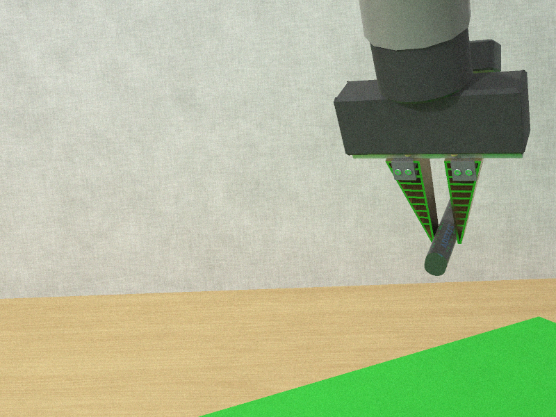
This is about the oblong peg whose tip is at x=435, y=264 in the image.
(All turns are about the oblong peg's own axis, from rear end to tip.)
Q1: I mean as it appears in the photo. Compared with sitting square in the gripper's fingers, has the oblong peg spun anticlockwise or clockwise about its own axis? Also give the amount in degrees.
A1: Clockwise, 17 deg

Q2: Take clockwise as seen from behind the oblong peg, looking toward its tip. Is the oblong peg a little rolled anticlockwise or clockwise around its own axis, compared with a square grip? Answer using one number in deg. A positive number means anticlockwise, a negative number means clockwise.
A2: 17

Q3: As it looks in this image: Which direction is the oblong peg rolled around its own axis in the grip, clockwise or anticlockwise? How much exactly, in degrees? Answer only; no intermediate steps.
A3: Clockwise, 17 deg

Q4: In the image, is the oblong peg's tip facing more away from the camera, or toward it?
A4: Toward

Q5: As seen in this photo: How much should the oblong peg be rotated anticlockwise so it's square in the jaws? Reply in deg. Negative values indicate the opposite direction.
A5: 17
